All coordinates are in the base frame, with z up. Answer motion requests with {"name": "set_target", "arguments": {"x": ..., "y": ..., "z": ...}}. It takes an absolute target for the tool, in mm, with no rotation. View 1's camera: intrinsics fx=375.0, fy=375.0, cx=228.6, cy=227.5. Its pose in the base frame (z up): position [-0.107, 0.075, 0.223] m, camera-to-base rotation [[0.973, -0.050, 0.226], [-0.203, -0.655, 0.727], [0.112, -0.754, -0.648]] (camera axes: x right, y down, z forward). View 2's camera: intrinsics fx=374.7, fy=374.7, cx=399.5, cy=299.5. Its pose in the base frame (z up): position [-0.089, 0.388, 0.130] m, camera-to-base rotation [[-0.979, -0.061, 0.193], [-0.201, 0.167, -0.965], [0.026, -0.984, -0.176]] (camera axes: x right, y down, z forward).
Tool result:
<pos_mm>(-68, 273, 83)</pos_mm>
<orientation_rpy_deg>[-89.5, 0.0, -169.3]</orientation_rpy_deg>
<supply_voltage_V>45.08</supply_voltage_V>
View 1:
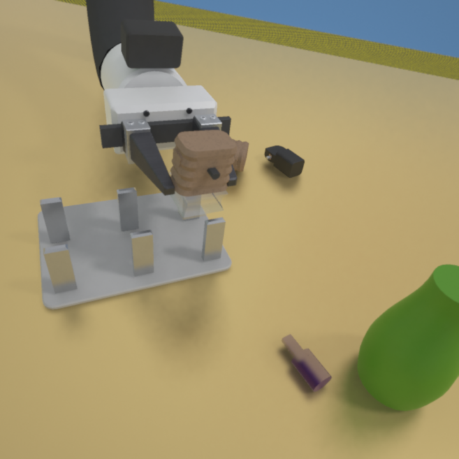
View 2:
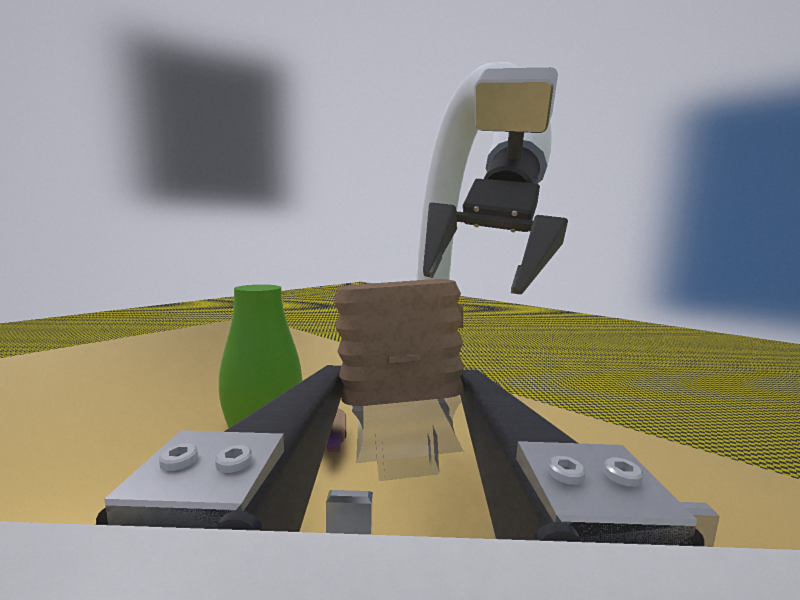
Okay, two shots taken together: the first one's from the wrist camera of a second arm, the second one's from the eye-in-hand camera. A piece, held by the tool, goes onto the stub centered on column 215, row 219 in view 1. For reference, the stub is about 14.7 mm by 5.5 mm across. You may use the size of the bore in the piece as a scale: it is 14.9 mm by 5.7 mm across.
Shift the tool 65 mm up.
{"name": "set_target", "arguments": {"x": -68, "y": 273, "z": 148}}
